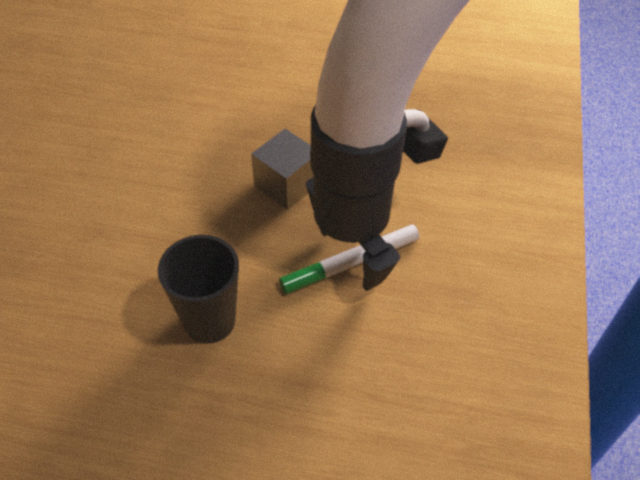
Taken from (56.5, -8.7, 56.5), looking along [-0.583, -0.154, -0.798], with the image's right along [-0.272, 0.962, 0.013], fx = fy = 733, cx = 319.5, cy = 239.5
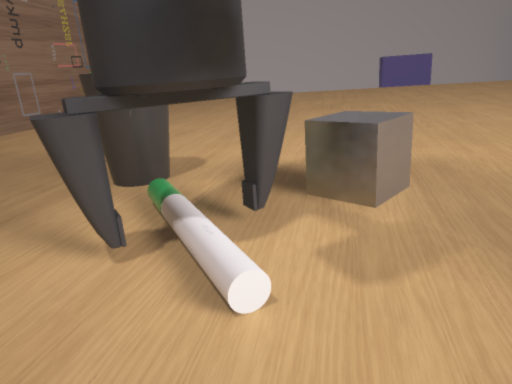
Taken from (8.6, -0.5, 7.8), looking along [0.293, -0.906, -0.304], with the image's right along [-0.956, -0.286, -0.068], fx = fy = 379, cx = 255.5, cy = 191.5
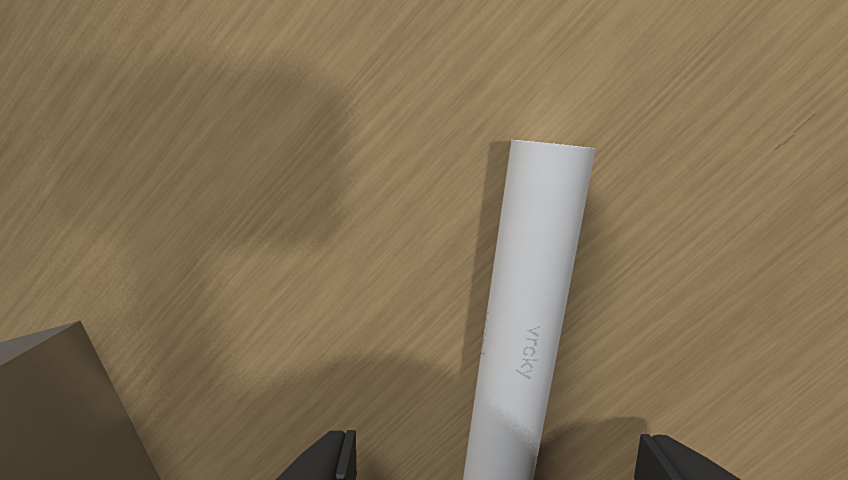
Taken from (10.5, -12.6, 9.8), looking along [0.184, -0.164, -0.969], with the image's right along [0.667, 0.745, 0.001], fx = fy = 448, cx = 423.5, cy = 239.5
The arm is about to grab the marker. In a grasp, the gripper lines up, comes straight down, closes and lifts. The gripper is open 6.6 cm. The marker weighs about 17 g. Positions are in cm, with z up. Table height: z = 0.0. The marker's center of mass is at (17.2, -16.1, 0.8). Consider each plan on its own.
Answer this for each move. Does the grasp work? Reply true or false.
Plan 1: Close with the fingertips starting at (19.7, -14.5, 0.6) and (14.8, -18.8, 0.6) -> true
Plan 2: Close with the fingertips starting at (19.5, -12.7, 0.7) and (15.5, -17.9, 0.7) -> true
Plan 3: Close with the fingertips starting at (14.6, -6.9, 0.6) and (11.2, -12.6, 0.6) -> false
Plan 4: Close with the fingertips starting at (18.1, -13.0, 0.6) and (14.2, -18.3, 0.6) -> true
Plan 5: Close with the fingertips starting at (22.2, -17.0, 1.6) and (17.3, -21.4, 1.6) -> false
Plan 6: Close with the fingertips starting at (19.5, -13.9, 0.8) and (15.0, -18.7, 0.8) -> true
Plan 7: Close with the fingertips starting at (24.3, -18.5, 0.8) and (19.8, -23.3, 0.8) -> true
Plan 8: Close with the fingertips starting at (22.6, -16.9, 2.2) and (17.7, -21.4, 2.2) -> false
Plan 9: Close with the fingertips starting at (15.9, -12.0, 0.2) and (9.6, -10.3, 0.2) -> false
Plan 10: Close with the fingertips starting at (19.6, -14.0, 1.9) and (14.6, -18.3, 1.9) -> false
